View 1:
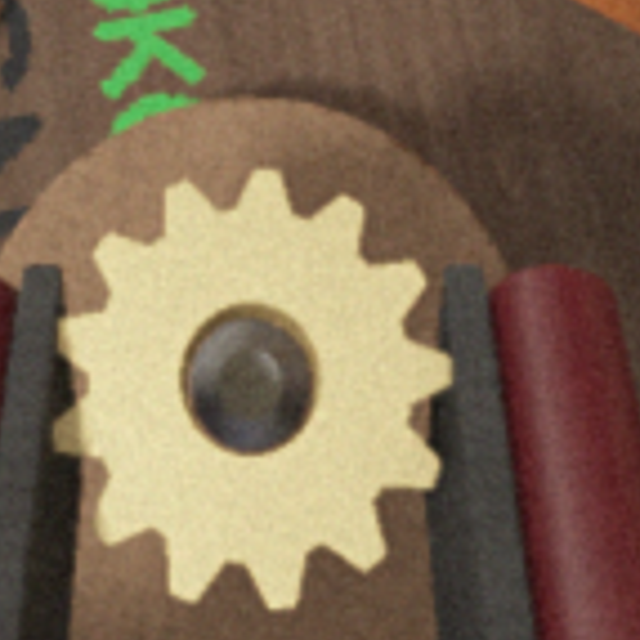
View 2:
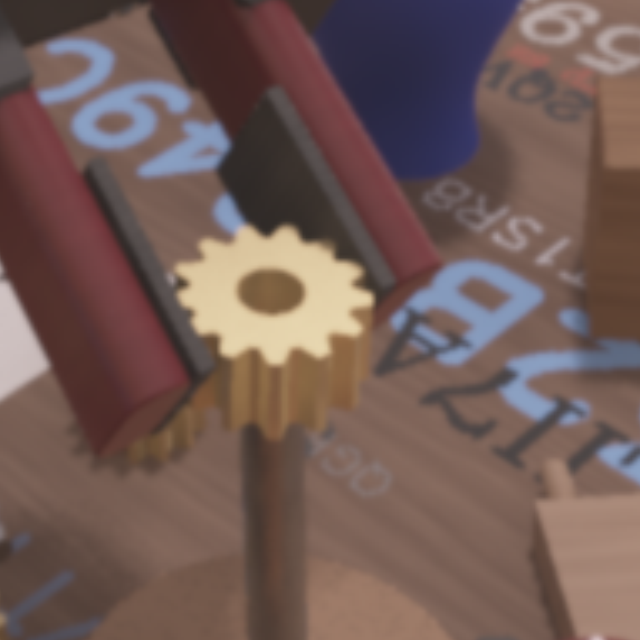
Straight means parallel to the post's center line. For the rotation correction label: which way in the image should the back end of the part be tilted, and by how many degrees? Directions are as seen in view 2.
Left, 2°

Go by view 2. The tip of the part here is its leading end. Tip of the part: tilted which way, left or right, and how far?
2° to the left

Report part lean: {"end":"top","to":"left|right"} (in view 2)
{"end":"top","to":"right"}
